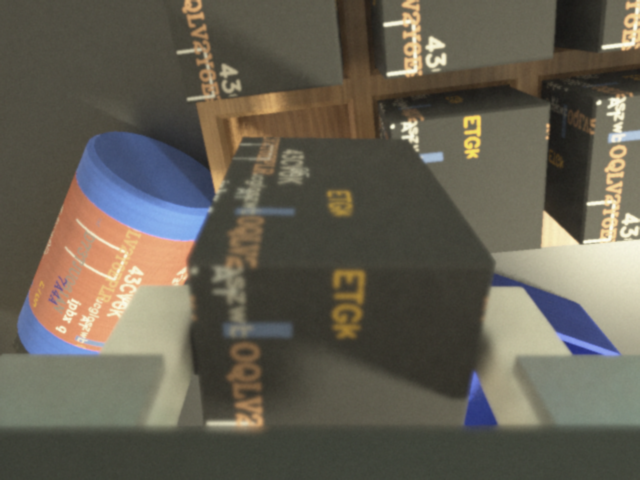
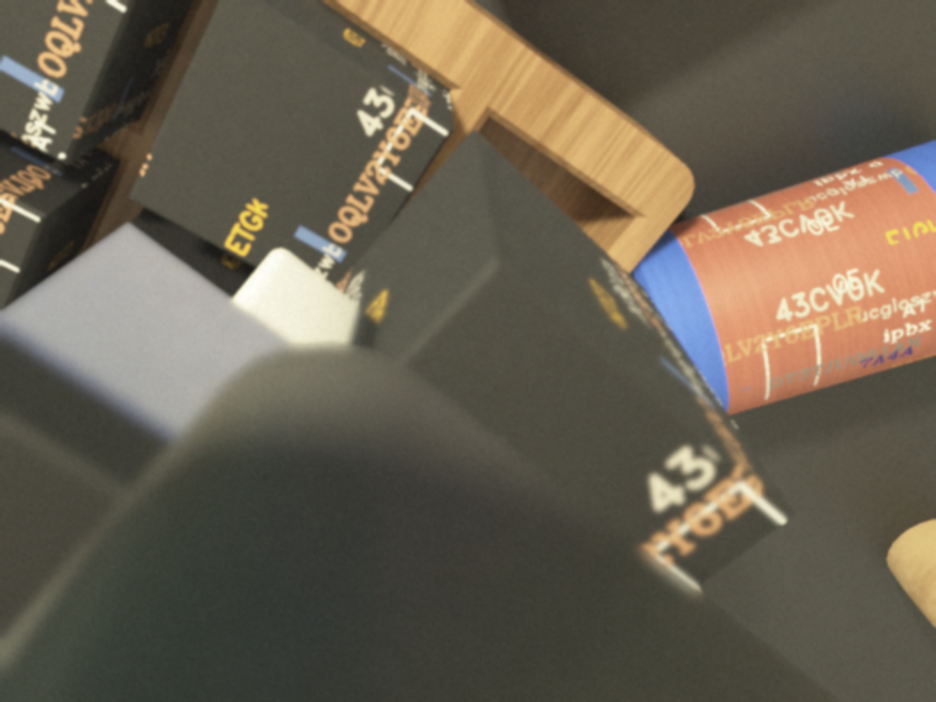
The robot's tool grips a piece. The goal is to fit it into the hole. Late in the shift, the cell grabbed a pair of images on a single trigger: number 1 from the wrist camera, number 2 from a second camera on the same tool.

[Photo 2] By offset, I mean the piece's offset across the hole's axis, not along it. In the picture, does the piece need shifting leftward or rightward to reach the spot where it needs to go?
It needs shifting rightward.
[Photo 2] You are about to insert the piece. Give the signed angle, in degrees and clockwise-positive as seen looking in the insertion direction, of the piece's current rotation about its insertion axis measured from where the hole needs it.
+8°
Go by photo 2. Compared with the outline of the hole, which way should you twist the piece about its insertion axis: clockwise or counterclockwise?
Twist it counterclockwise.
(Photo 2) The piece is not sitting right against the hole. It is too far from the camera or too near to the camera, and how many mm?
Too near to the camera, by 10.1 mm.
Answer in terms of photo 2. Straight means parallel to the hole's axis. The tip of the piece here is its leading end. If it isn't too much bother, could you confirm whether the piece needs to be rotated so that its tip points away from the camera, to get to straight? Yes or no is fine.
No
